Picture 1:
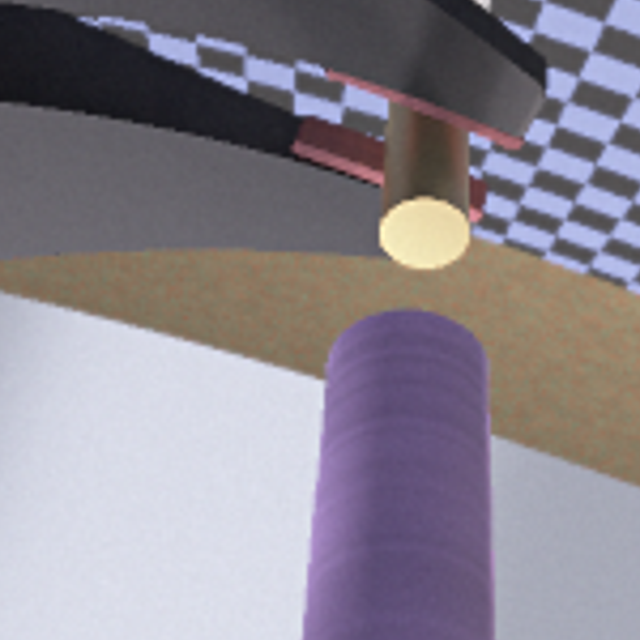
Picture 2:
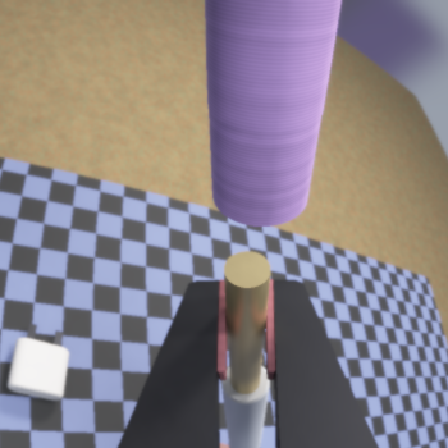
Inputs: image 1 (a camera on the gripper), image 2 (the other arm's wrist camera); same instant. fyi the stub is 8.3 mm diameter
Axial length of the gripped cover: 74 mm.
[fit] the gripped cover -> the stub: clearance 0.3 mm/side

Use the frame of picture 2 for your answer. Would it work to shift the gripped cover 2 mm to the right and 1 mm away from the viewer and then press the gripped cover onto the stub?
Not yet. That move goes the wrong way. Shift the gripped cover 2 mm to the left and 1 mm away from the viewer. Then slide it straight on.
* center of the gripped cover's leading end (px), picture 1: x=407, y=367
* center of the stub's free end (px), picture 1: x=424, y=234
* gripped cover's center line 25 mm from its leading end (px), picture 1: x=400, y=594
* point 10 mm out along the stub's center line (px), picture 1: x=423, y=300
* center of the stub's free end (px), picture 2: x=247, y=268
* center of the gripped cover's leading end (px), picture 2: x=260, y=194
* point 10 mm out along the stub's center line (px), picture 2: x=248, y=229
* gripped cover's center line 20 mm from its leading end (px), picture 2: x=268, y=65
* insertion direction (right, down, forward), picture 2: [-0.07, 0.55, 0.83]
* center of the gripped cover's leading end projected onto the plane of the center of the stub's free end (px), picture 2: x=255, y=271
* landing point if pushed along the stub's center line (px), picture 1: x=412, y=243
